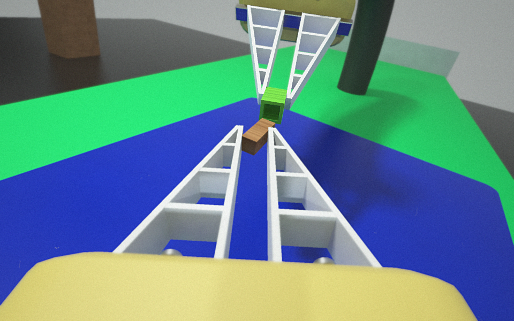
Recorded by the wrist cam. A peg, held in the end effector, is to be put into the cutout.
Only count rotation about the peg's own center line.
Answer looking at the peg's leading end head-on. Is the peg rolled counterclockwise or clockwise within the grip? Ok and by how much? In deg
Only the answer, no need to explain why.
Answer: Counterclockwise, 7 degrees
